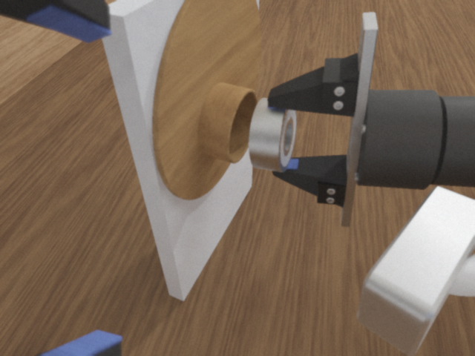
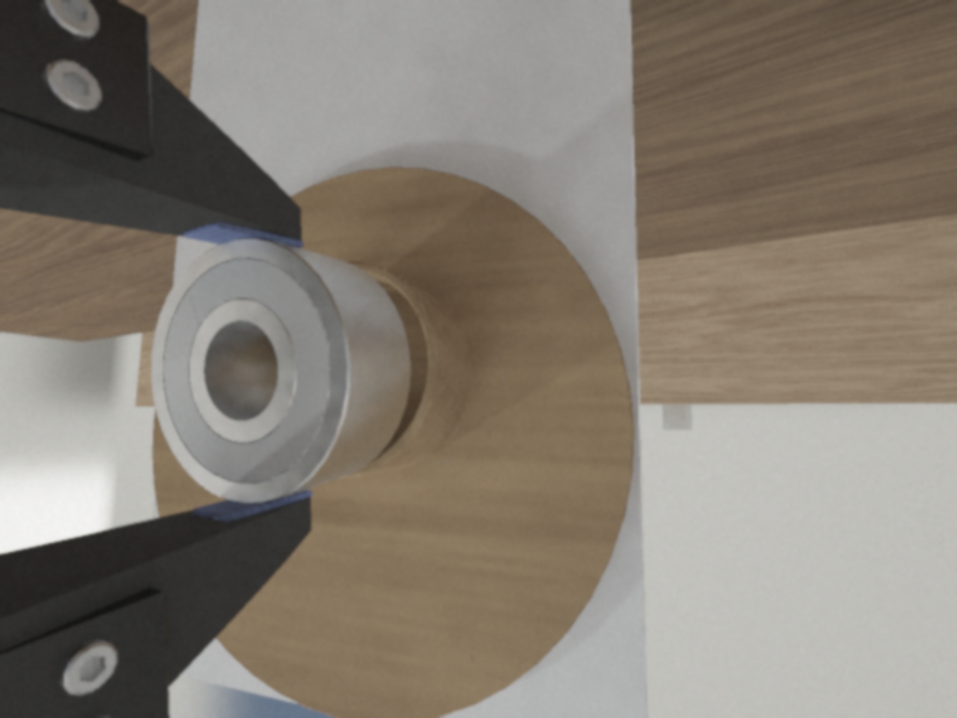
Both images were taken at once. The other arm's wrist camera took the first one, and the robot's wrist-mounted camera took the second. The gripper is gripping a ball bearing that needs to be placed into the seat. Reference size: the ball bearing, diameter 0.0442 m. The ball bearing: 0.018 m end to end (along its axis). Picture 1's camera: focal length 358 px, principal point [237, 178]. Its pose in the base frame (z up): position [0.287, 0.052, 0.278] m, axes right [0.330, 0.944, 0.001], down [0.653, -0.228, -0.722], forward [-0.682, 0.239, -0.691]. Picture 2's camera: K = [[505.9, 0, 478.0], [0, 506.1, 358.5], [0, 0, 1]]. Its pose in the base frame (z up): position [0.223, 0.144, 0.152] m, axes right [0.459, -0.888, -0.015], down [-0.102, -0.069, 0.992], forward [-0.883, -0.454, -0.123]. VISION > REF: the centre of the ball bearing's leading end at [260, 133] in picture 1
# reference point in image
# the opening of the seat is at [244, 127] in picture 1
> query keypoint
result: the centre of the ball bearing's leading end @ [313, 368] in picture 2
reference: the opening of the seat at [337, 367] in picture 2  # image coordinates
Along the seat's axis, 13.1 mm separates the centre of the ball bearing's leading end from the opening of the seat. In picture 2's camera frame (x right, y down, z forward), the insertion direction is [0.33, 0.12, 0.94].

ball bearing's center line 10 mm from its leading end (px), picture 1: [276, 135]
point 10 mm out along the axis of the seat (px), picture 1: [258, 131]
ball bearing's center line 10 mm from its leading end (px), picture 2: [276, 369]
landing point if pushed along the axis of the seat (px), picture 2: [351, 374]
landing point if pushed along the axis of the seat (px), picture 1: [241, 128]

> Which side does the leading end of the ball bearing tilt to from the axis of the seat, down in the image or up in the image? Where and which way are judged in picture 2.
up

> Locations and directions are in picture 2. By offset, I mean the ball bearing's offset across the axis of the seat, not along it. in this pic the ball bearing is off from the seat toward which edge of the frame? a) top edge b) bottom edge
b

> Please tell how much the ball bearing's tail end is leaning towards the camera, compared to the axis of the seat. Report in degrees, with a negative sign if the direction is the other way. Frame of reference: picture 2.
-2

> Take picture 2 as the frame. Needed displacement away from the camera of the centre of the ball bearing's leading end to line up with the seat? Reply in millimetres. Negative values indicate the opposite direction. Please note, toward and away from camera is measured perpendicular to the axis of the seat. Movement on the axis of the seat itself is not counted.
4.0

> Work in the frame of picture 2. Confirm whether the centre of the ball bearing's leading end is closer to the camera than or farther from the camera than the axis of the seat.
closer

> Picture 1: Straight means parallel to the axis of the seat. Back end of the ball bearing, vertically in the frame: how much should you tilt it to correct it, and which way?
8°, down

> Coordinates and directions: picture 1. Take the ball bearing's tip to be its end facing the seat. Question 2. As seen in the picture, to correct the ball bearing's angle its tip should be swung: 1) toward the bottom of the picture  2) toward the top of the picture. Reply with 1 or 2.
2
